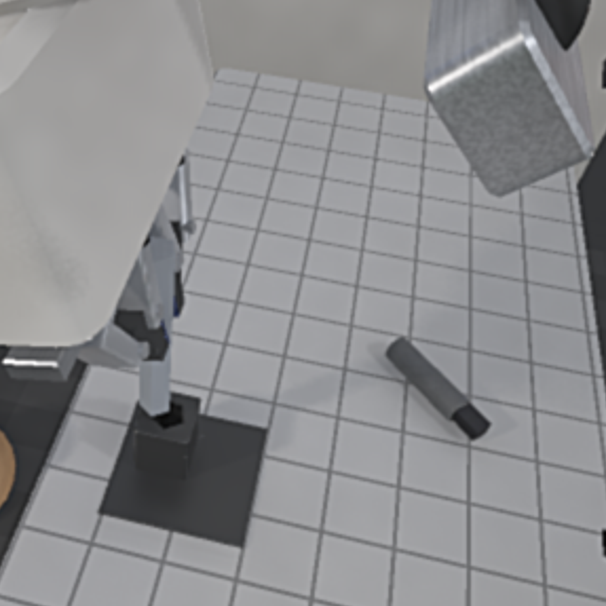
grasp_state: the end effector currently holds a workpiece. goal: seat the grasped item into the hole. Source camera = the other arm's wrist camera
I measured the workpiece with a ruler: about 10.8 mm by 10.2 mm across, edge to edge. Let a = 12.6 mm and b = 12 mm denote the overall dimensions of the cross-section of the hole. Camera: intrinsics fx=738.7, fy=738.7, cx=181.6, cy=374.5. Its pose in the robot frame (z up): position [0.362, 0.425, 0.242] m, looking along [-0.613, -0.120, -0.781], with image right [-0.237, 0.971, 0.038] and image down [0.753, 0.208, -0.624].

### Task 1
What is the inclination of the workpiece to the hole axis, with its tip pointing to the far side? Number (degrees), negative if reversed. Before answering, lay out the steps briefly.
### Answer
If it were straight, the workpiece would be seen about 36° from end-on
It's seen about 36° from end-on
Its top leans 36 - 36 = 0°
=> 0
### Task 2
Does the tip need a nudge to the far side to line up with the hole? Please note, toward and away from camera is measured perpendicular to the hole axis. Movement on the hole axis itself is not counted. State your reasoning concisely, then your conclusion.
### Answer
Tip at x=155, y=403, hole at x=168, y=413
Gap along the axis ≈ 4.1 mm
Pushed straight in, it lands at x=155, y=410
Its miss has a component of 3.2 px to the far side
Scale that way ≈ 2.27 px/mm
Offset = 3.2 / 2.27 = 1.4 mm
=> No
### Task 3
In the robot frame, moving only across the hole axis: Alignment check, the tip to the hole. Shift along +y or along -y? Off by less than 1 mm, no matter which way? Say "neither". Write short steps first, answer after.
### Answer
Move right ≈ 4.6 mm, along [-0.23, 0.97, 0.00]
Move to the far side ≈ -1.4 mm, along [-0.97, -0.23, 0.00]
y: 4.6 × 0.97 + -1.4 × -0.23 = 4.8 mm
=> +y
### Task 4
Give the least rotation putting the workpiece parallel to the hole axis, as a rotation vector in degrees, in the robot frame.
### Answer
[0, 0, 0]
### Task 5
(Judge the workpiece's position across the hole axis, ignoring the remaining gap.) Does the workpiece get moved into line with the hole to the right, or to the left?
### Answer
right
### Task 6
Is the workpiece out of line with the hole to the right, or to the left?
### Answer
left
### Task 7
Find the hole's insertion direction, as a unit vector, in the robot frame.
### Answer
[0.00, 0.00, -1.00]
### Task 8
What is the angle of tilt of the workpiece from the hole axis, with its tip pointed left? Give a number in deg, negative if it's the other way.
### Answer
0
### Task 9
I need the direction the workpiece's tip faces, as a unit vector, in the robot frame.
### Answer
[0.00, 0.00, -1.00]
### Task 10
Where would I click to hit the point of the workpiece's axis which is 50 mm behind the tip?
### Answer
x=157, y=304
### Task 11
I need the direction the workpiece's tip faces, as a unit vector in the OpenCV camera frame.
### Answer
[-0.04, 0.62, 0.78]
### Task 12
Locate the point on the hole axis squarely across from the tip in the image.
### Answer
x=168, y=406
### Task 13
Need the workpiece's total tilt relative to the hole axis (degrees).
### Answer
0 deg
